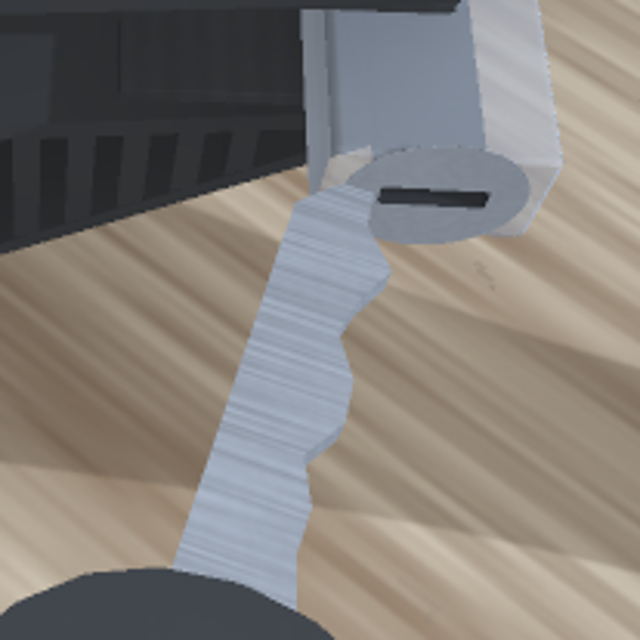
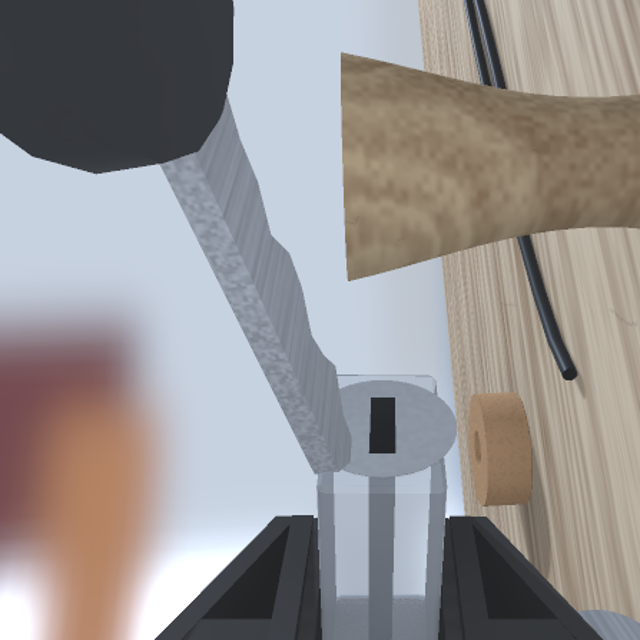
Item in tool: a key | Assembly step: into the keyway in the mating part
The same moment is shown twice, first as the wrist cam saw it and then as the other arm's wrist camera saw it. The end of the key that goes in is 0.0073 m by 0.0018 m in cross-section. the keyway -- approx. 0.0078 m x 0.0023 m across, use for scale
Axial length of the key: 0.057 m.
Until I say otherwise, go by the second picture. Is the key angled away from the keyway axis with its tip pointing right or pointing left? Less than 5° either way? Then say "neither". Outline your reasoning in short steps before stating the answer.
Tip at (339, 450)
30 mm back along its center line: (201, 133)
If it were straight, that would be at (332, 67)
The difference has a component of 113.8 px left
At about 17.69 px/mm, that's 113.8 / 17.69 = 6.4 mm
Its back end leans asin(6.4 / 30) = 12° that way, so its tip points right
Answer: Right
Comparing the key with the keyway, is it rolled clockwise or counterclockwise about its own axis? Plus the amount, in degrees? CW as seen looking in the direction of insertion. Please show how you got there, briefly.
Across its tip, its midline runs from (328, 451) to (351, 449)
Matched to the keyway, that would run from (328, 452) to (351, 449)
So it's rolled about 2° clockwise
Answer: Clockwise, 2°
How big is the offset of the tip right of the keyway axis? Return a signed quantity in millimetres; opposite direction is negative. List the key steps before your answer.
Tip at (339, 450), keyway at (382, 424)
Gap along the axis ≈ 2.5 mm
Pushed straight in, it lands at (340, 474)
Its miss has a component of 42.6 px left
Scale that way ≈ 11.71 px/mm
Offset = 42.6 / 11.71 = 3.6 mm
Answer: -3.6
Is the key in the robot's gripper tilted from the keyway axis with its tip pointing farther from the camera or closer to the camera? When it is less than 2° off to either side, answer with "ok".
Farther
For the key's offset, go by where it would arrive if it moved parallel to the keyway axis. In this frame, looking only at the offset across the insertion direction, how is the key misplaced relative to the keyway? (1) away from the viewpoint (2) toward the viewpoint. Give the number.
2
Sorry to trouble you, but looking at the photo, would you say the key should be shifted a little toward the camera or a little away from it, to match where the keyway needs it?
away
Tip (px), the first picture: (354, 197)
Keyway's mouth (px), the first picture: (433, 197)
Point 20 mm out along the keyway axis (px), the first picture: (459, 469)
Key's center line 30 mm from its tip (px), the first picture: (240, 582)
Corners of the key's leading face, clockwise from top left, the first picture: (342, 183), (373, 193), (367, 211), (335, 201)
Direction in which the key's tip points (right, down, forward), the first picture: [0.28, -0.66, 0.70]
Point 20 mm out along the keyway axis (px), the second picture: (385, 216)
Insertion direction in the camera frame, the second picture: [-0.02, 0.92, 0.39]
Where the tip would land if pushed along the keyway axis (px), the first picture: (352, 166)
